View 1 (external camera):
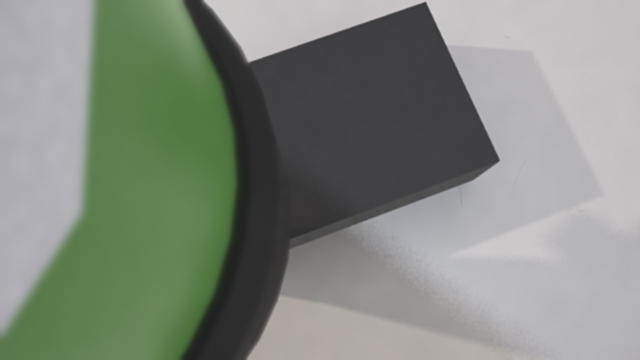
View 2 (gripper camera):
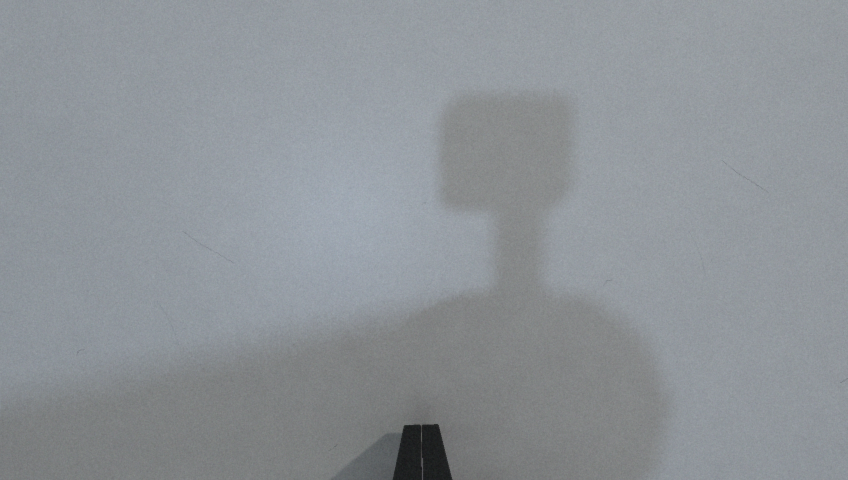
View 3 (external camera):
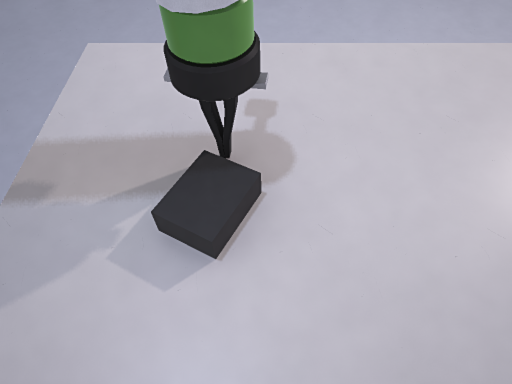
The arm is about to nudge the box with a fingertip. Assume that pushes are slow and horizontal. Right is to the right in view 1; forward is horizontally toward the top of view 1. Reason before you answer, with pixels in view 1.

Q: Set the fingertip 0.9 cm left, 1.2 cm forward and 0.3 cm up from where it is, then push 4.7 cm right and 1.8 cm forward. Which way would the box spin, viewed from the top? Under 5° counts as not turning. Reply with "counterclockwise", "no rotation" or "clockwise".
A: Center of mass: (347, 131)
Path: (181, 227) to (301, 183)
Looking along the push, its line passes 1.1 cm right of the center of mass.
Pushing on the right turns it counterclockwise.
Answer: counterclockwise
